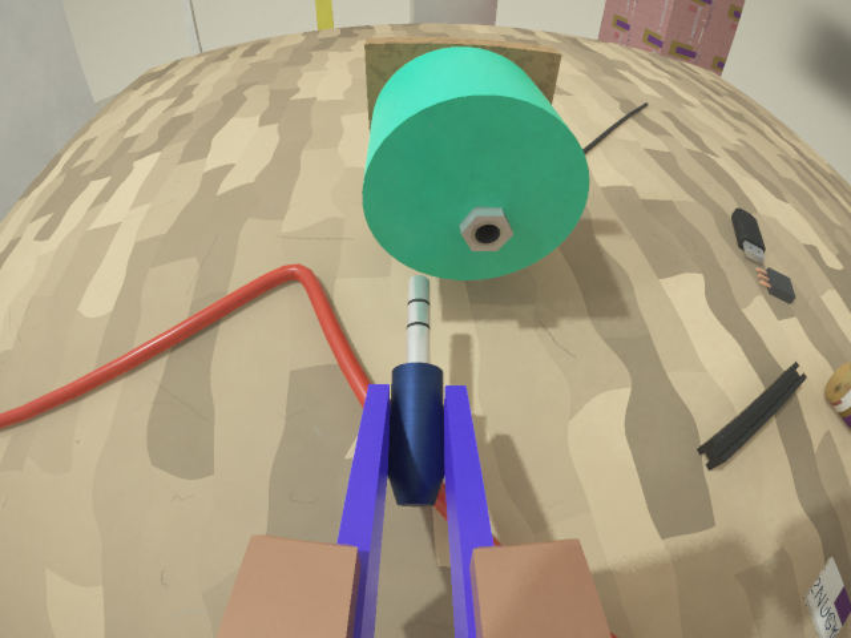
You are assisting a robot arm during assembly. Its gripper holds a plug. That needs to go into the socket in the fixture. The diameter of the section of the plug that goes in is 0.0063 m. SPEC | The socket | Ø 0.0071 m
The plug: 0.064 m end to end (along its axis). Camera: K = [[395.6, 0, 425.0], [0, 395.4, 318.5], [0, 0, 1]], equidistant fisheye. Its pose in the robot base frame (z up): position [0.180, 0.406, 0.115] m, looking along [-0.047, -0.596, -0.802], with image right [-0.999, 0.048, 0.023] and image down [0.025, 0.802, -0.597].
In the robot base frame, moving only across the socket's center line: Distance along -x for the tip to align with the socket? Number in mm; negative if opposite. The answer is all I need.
18.5

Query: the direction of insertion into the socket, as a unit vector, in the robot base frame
[0.00, -1.00, 0.00]

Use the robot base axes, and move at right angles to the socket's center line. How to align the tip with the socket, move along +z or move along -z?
+z

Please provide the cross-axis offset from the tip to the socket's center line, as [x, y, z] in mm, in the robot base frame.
[-18.5, 0.0, 16.3]

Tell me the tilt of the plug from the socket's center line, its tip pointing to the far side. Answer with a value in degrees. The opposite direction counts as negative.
-5

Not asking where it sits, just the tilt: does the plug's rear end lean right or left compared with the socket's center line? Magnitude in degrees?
left, 4 degrees

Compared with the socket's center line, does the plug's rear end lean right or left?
left

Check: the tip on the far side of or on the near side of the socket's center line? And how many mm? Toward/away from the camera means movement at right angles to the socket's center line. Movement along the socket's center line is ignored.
far side, 13.0 mm

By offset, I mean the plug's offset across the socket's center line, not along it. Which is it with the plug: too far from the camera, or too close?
Too far from the camera, 13.0 mm.
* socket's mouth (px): [487, 234]
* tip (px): [419, 279]
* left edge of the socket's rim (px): [474, 235]
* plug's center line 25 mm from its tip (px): [417, 355]
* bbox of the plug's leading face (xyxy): [411, 274, 426, 283]
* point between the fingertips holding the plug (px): [417, 410]
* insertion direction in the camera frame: [-0.05, -0.80, 0.60]
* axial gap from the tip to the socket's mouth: 1.5 mm
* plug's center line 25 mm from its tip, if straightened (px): [422, 351]
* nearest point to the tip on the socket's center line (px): [488, 237]
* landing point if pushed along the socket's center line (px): [418, 275]
